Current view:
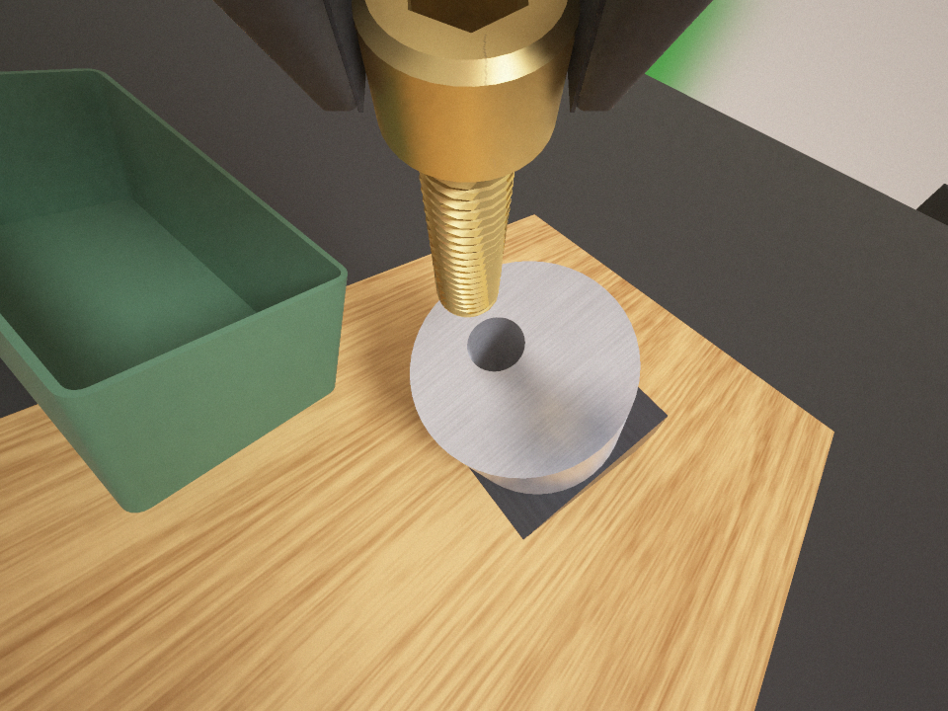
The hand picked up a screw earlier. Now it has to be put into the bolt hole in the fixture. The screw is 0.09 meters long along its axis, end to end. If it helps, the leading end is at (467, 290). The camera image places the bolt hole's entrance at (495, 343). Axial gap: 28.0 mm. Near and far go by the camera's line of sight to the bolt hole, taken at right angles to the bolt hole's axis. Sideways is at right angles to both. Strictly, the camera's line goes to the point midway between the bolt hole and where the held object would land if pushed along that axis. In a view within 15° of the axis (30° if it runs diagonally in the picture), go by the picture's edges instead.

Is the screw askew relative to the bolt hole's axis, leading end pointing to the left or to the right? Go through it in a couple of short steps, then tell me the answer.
Leading end at (467, 290)
50 mm back along its center line: (467, 186)
If it were straight, that would be at (418, 179)
The difference has a component of 42.0 px to the right
At about 4.63 px/mm, that's 42.0 / 4.63 = 9.1 mm
Its tail end leans asin(9.1 / 50) = 10° that way, so its leading end points to the left
Answer: Left
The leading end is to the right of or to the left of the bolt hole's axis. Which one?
Left
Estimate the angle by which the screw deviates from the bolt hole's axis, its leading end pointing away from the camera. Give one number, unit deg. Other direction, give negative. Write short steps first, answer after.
Leading end at (467, 290)
50 mm back along its center line: (467, 186)
If it were straight, that would be at (418, 179)
The difference has a component of 22.2 px nearer to the camera
At about 3.52 px/mm, that's 22.2 / 3.52 = 6.3 mm
Its tail end leans asin(6.3 / 50) = 7° that way, so its leading end points further from the camera
Answer: 7
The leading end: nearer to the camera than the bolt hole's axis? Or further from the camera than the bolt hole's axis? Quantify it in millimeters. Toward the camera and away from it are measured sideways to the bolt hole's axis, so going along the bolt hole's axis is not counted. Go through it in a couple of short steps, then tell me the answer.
Leading end at (467, 290), bolt hole at (495, 343)
Gap along the axis ≈ 28.0 mm
Pushed straight in, it lands at (483, 326)
Its miss has a component of 20.6 px further from the camera
Scale that way ≈ 2.44 px/mm
Offset = 20.6 / 2.44 = 8.4 mm
Answer: Further, 8.4 mm
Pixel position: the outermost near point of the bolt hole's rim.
(506, 368)
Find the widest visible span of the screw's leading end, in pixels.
57 px
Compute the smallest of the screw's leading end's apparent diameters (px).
51 px
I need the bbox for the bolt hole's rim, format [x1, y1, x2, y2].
[467, 317, 525, 371]
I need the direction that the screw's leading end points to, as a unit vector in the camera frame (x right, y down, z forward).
[-0.01, 0.31, 0.95]
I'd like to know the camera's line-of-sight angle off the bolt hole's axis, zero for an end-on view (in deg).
24°
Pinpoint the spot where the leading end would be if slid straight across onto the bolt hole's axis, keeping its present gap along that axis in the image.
(481, 309)
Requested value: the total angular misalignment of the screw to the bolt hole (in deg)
13°
